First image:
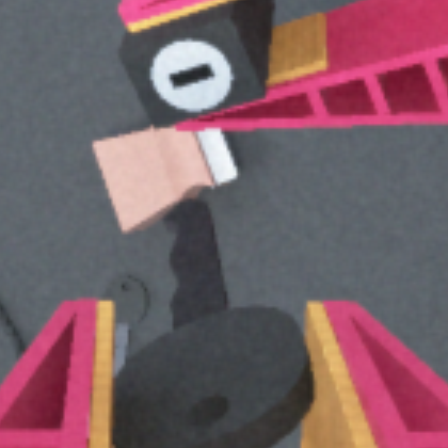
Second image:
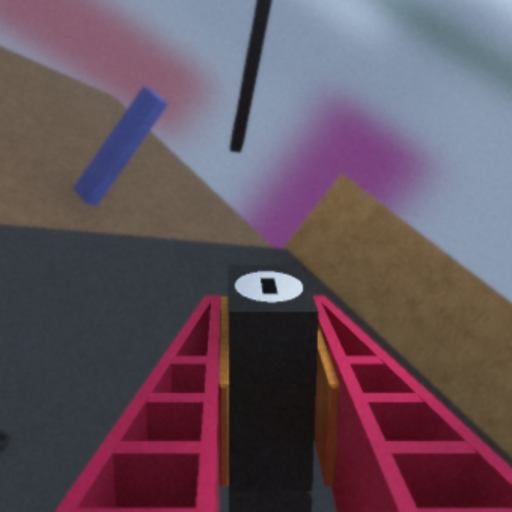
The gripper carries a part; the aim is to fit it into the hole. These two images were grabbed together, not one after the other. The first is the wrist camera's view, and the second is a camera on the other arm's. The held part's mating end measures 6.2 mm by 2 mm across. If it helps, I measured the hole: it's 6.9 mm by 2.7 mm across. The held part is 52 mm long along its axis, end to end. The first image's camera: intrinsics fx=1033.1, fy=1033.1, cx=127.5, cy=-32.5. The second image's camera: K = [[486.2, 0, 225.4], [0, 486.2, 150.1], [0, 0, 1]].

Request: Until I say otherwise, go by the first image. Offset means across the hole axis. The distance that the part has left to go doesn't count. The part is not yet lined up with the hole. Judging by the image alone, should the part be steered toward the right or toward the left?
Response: Toward the left
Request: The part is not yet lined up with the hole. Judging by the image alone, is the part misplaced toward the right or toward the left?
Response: Toward the right
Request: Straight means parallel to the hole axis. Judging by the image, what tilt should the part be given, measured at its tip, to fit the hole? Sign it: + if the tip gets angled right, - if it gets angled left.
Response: 7.0°
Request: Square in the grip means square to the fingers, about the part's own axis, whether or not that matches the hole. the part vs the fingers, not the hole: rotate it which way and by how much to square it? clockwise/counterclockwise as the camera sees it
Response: clockwise, 22.8°
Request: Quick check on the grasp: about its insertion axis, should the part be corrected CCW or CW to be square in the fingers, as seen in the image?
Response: CW
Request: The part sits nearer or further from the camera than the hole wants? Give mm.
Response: Further, 5.4 mm.
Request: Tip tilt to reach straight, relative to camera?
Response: 16.0° toward the camera.
